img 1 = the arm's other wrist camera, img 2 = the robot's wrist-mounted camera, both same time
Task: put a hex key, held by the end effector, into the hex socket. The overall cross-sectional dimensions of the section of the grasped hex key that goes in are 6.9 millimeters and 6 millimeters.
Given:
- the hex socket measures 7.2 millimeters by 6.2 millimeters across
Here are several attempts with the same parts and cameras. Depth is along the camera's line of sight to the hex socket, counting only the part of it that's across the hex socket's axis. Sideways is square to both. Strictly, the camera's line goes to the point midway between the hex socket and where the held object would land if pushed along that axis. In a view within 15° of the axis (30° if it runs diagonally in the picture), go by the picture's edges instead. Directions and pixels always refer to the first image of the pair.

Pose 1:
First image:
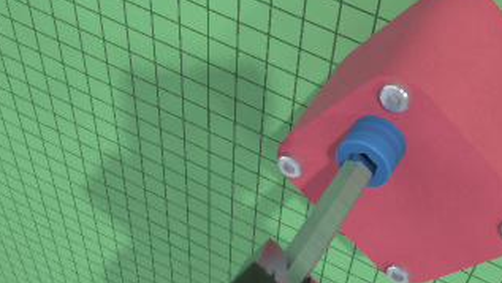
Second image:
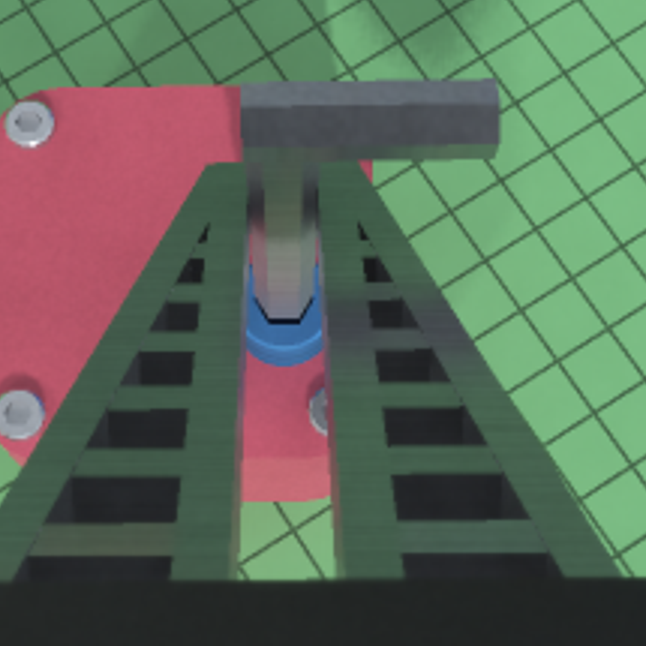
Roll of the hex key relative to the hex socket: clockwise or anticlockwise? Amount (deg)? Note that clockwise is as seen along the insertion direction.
0 degrees

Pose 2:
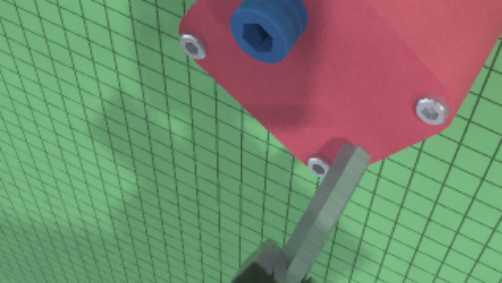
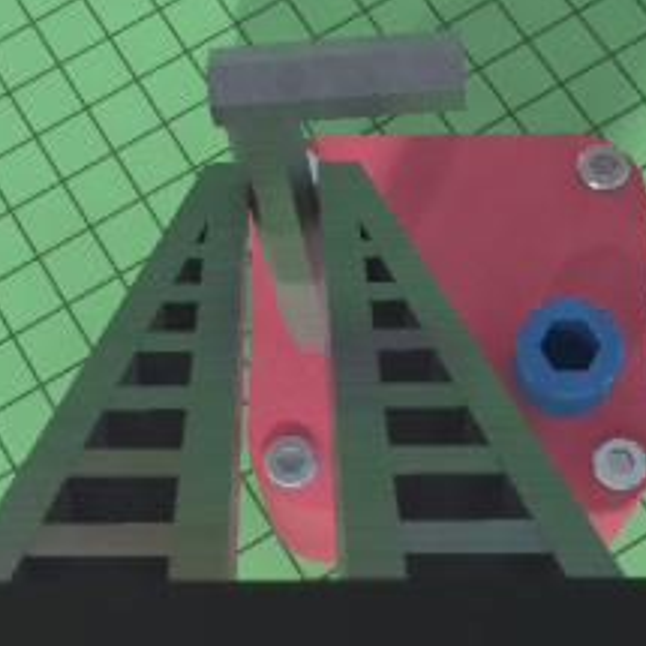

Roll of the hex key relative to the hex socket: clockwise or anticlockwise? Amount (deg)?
anticlockwise, 2 degrees

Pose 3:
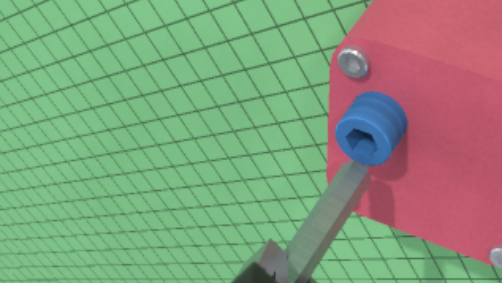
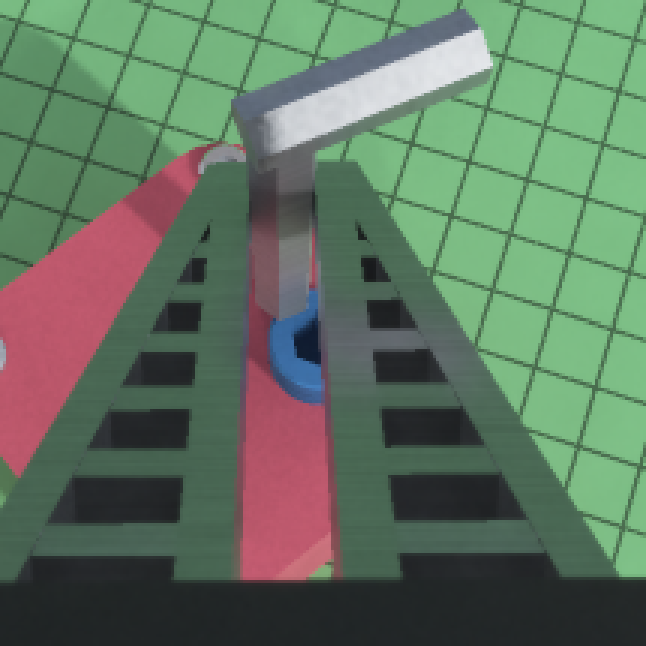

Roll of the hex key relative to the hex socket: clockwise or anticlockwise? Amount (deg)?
clockwise, 16 degrees
